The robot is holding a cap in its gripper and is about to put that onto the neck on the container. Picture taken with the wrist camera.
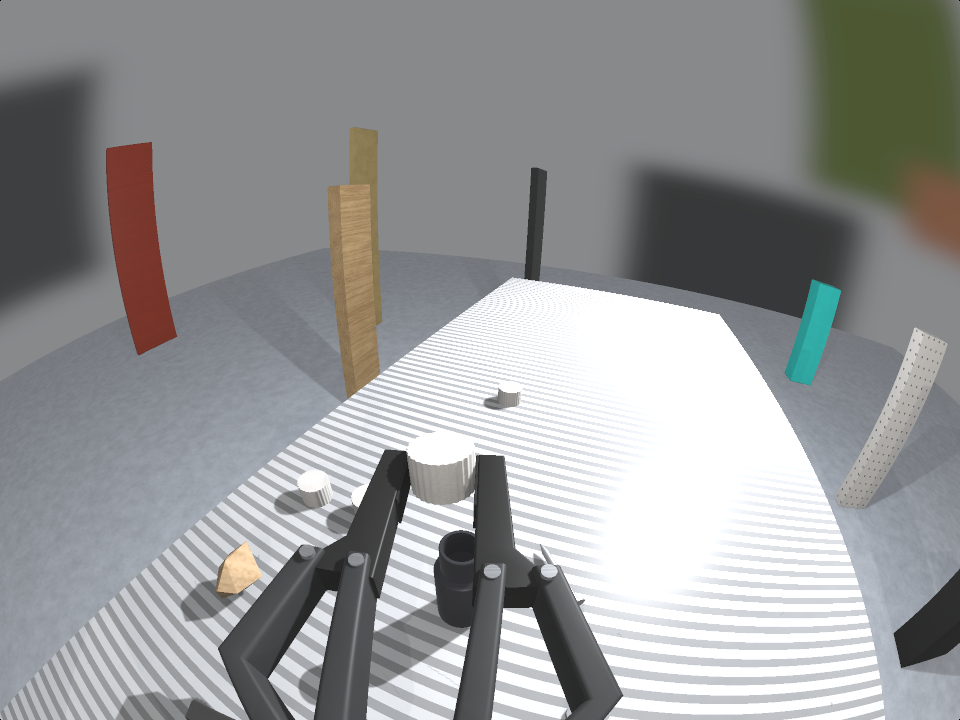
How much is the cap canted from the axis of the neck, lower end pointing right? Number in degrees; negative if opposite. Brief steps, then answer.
Lower end at (443, 485)
10 mm back along its center line: (441, 463)
If it were straight, that would be at (443, 466)
The difference has a component of 1.4 px left
At about 2.69 px/mm, that's 1.4 / 2.69 = 0.5 mm
Its top leans asin(0.5 / 10) = 3° that way, so its lower end points right
Answer: 3
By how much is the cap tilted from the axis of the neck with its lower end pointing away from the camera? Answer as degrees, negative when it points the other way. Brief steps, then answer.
Lower end at (443, 485)
10 mm back along its center line: (441, 463)
If it were straight, that would be at (443, 466)
The difference has a component of 3.0 px farther from the camera
At about 1.79 px/mm, that's 3.0 / 1.79 = 1.7 mm
Its top leans asin(1.7 / 10) = 10° that way, so its lower end points closer to the camera
Answer: -10
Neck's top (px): (461, 546)
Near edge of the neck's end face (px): (462, 564)
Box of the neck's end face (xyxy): [439, 530, 483, 564]
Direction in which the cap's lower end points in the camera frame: [0.03, 0.96, 0.29]
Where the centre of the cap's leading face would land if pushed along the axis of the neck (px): (446, 546)
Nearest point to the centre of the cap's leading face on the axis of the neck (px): (461, 485)
